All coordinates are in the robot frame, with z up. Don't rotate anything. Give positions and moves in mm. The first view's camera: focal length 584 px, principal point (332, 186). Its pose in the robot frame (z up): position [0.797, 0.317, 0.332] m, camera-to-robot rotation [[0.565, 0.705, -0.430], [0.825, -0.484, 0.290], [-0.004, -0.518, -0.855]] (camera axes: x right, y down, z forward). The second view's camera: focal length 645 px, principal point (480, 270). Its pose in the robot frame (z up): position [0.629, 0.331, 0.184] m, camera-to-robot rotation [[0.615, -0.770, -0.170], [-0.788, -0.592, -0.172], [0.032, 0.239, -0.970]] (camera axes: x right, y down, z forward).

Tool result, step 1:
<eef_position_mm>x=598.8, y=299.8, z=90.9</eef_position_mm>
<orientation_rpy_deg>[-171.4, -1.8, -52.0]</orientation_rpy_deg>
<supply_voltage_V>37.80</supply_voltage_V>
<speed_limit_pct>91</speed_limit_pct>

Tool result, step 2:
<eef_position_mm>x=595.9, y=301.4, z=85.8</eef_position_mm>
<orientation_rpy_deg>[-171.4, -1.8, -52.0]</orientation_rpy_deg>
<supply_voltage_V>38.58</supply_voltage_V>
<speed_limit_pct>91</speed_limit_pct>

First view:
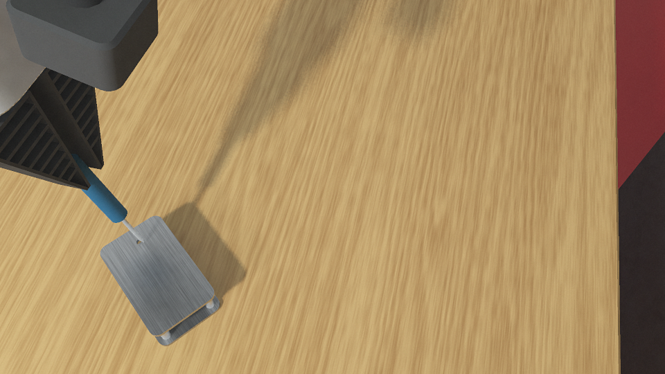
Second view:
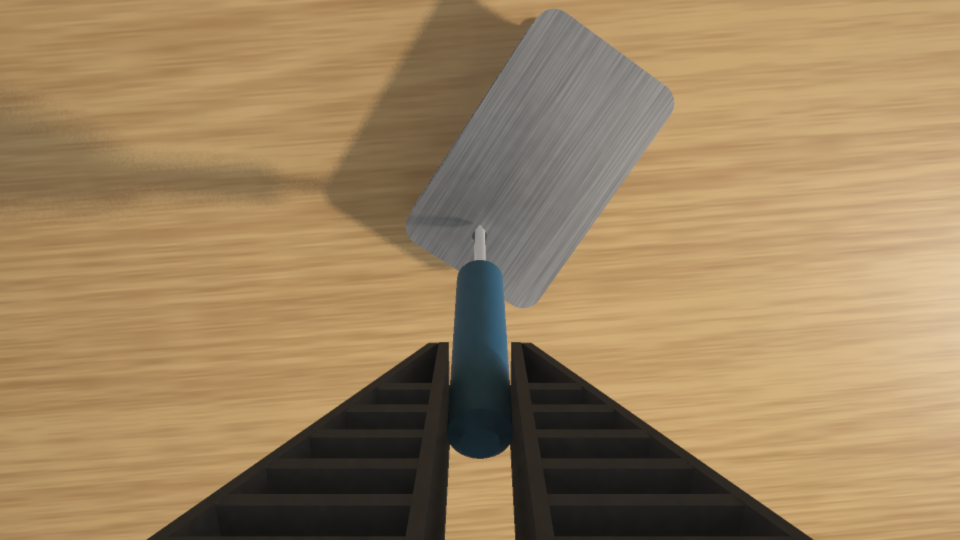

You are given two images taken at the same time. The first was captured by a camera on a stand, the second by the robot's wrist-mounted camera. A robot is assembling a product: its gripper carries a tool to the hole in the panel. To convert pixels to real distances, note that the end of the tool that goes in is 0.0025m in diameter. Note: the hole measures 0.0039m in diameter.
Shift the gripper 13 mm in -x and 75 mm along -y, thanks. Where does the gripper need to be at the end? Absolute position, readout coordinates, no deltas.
x=582.9, y=226.4, z=85.8
